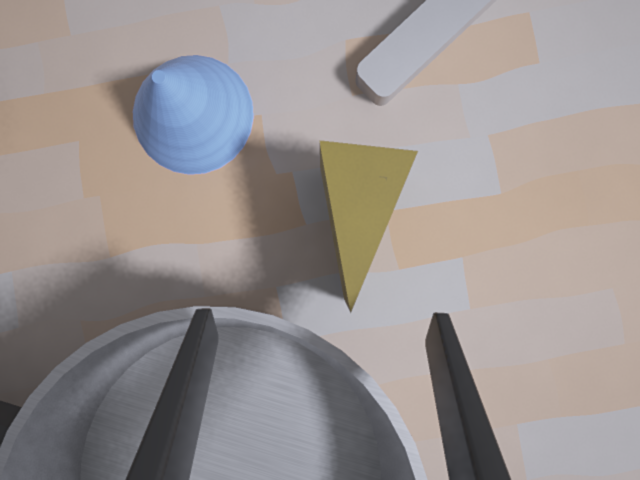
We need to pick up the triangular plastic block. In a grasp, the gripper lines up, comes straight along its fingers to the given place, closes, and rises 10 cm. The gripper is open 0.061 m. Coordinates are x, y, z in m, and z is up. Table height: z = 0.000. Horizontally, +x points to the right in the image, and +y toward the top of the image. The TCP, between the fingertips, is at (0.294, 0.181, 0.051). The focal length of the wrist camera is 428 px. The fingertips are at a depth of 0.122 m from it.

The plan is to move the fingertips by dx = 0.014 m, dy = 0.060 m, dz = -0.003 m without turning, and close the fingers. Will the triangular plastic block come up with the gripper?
No

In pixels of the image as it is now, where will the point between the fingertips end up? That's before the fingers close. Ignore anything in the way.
(368, 121)

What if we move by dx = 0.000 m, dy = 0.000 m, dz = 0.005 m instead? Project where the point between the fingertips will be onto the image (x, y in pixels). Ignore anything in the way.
(321, 327)

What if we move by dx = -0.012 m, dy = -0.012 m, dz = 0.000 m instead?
(280, 368)
